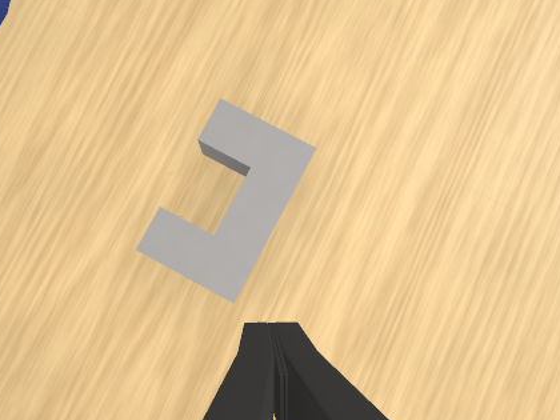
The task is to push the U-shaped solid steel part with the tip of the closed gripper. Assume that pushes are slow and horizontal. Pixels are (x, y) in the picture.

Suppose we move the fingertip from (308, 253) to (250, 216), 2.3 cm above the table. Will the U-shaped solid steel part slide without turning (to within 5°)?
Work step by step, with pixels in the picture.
In the picture, it goes mostly left.
The center of mass is at (234, 205).
The push's line passes through the center of mass.
Pushing left, through the center of mass, slides it with almost no turn.
Answer: Yes.
